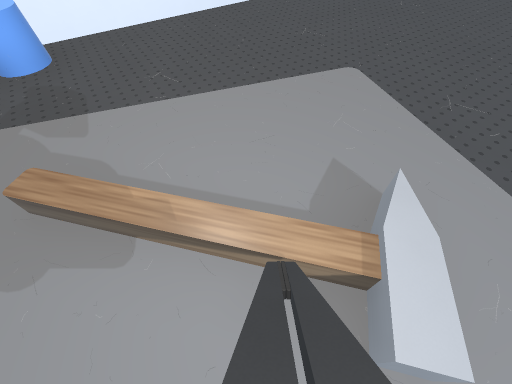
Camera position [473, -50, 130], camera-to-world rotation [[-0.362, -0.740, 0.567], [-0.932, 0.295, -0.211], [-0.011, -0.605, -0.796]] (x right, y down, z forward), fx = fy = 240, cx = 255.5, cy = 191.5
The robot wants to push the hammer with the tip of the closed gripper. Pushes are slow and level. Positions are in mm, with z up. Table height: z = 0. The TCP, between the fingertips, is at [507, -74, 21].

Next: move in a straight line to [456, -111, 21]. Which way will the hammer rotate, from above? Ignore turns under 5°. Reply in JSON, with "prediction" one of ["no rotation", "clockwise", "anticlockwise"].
{"prediction": "anticlockwise"}

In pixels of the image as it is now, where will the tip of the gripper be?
[426, 351]

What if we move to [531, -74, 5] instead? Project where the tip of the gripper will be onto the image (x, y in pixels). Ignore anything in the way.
[261, 237]
